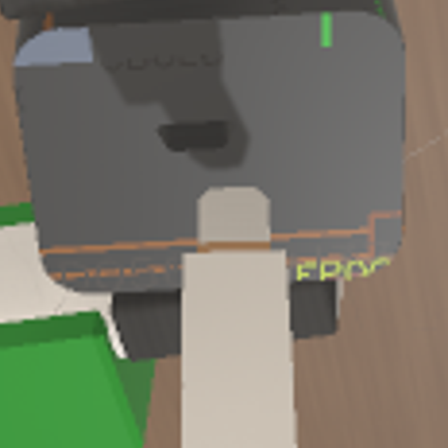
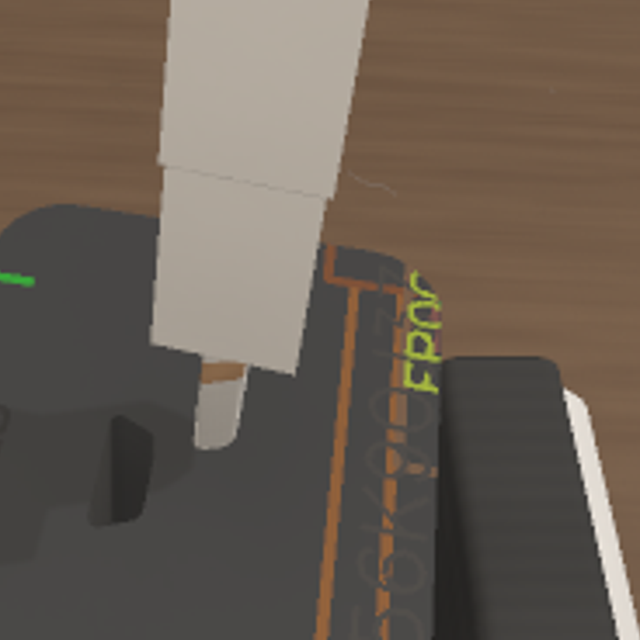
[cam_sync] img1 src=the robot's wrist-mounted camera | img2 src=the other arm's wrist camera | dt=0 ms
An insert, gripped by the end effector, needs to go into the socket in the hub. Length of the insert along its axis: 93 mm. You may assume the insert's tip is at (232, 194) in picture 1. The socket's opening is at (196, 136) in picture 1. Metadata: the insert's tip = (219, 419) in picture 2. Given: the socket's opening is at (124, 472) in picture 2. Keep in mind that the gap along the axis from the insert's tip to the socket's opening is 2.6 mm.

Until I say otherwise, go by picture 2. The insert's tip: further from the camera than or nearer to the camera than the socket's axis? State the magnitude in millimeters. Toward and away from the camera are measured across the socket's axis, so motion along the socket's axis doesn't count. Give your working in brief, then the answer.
Picture 2: leading end at (219, 419), socket at (124, 472)
Picture 1: leading end at (232, 194), socket at (196, 136)
Let g be the gap along the axis, d the offset away from picture 2's camera, and s the offset to the right in picture 2
s ≈ 6.4 mm
In picture 2 it looks 3.2 mm out along the axis: 0.53 g + 0.85 d - 0.05 s = 3.2
In picture 1 it looks 6.3 mm out along the axis: 0.57 g - 0.15 d + 0.81 s = 6.3
Solving: g = 2.6 mm, d = 2.5 mm
So: 2.5 mm further
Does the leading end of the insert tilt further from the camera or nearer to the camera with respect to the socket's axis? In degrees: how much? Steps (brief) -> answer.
Leading end at (219, 419)
30 mm back along its center line: (259, 115)
If it were straight, that would be at (239, 101)
The difference has a component of 12.4 px nearer to the camera
At about 12.75 px/mm, that's 12.4 / 12.75 = 1.0 mm
Its back end leans asin(1.0 / 30) = 2° that way, so its leading end points further from the camera
So: 2° further
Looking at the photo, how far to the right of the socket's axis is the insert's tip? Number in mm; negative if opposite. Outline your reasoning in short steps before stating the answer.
Leading end at (219, 419), socket at (124, 472)
Gap along the axis ≈ 2.6 mm
Pushed straight in, it lands at (218, 442)
Its miss has a component of 93.1 px to the right
Scale that way ≈ 14.64 px/mm
Offset = 93.1 / 14.64 = 6.4 mm
So: 6.4
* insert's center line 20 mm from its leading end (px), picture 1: (236, 324)
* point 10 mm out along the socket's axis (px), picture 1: (198, 193)
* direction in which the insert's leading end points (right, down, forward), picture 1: [-0.03, -0.64, 0.77]
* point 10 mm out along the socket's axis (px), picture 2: (124, 381)
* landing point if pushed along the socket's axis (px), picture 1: (231, 179)
